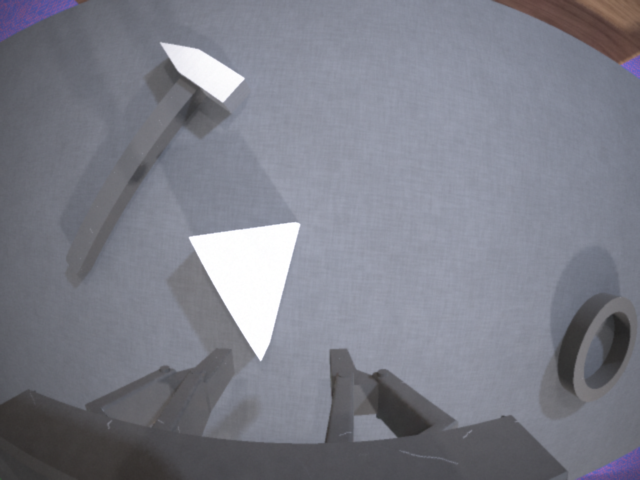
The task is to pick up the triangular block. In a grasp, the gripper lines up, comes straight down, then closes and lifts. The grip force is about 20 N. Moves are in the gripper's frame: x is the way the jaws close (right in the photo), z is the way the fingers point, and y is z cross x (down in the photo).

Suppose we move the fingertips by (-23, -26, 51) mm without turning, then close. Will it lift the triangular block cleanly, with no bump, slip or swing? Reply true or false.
true

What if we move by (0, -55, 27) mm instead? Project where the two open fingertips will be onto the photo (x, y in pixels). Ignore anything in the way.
(239, 251) and (325, 249)

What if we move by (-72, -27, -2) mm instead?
(110, 306) and (183, 311)

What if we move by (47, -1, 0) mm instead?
(325, 360) and (421, 353)

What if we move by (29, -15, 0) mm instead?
(287, 334) and (387, 330)

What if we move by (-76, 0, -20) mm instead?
(95, 361) and (170, 373)

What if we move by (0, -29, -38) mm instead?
(198, 331) and (330, 332)

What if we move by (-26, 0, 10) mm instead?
(194, 351) and (280, 355)

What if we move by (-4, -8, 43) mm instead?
(243, 323) and (320, 323)
